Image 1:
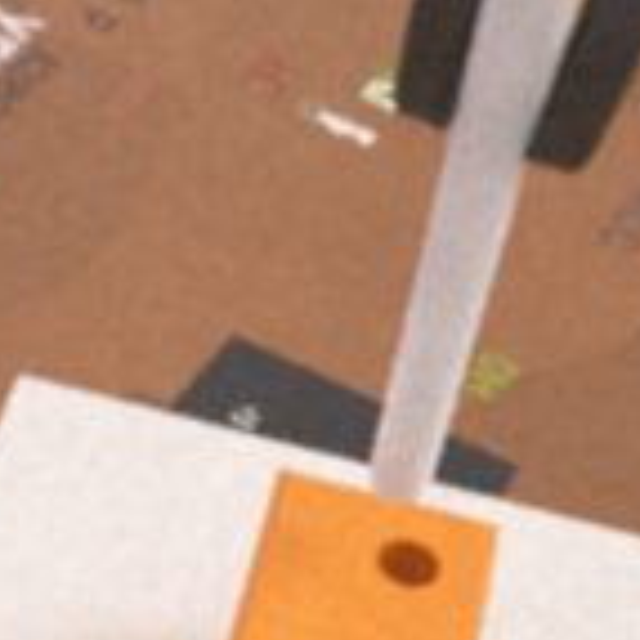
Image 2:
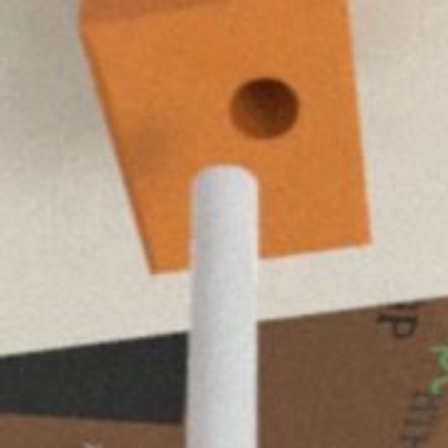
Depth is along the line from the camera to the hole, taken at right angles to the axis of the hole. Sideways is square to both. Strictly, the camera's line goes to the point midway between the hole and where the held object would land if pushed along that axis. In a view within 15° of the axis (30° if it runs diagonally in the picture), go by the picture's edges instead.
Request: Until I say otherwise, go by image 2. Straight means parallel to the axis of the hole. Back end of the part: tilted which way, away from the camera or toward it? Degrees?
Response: Away from the camera, 16.2°

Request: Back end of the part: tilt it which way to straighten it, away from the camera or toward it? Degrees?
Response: Toward the camera, 16.2°

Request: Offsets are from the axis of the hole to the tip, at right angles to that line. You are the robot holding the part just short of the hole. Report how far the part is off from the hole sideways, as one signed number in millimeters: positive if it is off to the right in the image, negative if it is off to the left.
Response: -5 mm

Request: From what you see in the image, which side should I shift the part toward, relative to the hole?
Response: The right
